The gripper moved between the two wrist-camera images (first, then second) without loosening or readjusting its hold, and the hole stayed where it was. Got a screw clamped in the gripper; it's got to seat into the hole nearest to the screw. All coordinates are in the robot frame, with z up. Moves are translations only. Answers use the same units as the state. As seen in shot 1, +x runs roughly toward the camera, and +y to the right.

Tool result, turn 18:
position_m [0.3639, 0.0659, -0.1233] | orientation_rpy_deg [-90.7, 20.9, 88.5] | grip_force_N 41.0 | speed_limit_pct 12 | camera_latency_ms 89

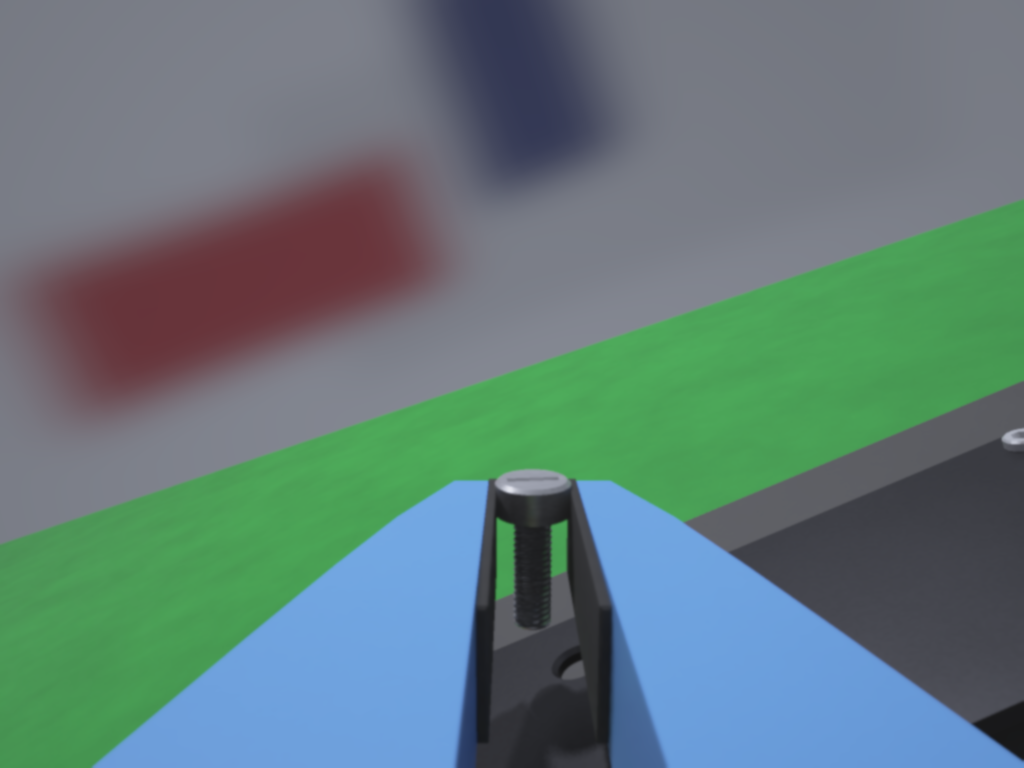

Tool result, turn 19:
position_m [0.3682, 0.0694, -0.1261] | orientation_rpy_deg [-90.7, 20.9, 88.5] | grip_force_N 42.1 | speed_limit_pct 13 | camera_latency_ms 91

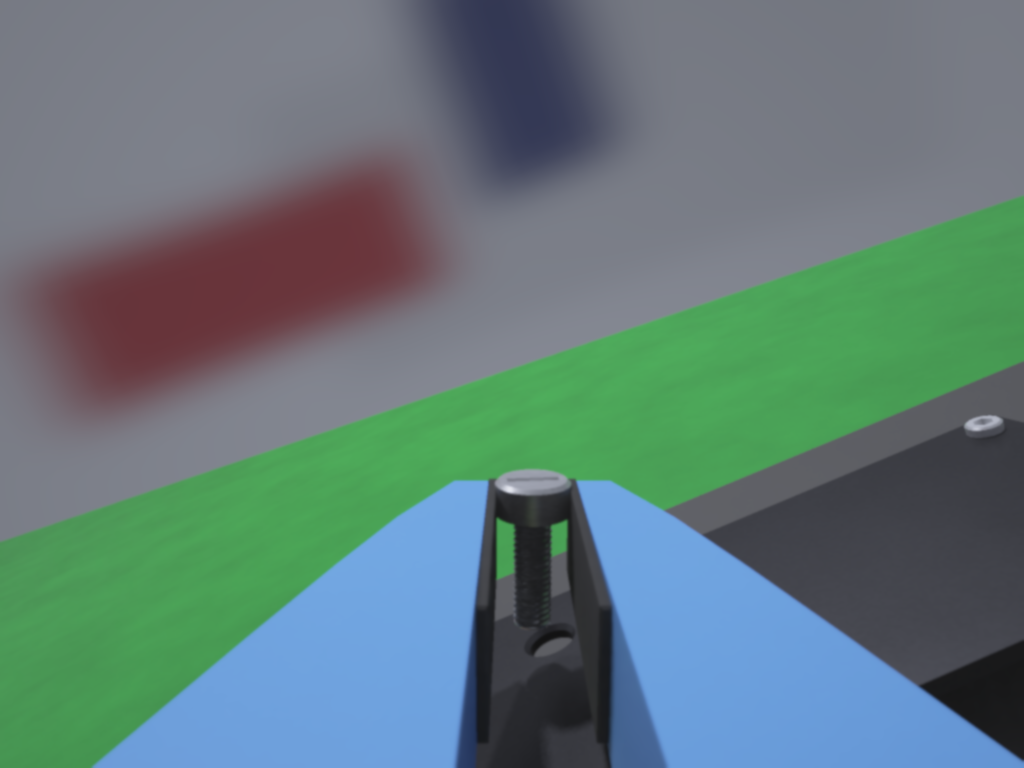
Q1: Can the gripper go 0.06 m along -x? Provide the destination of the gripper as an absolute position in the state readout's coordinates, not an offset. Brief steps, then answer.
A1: Now at [0.3682, 0.0694, -0.1261]
Move by [-0.0600, 0.0000, 0.0000]
x: 0.3682 - 0.0600 = 0.3082
y: 0.0694 + 0.0000 = 0.0694
z: -0.1261 + 0.0000 = -0.1261
=> [0.3082, 0.0694, -0.1261]

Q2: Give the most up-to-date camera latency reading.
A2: 91 ms
